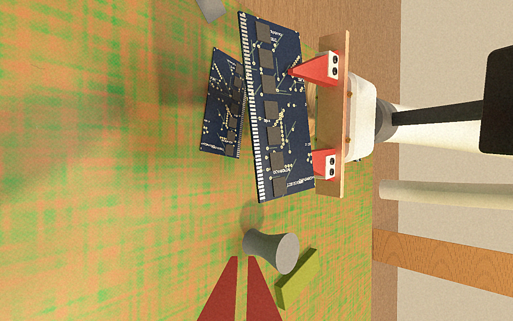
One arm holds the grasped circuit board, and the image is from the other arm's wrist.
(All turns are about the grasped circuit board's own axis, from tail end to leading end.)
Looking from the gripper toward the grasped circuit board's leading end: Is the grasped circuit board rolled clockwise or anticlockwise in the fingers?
Clockwise
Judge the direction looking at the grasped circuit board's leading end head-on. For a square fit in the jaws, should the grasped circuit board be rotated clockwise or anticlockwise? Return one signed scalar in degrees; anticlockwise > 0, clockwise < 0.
-8
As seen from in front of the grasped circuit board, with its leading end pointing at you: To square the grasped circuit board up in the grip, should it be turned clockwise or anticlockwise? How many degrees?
Clockwise, 8°
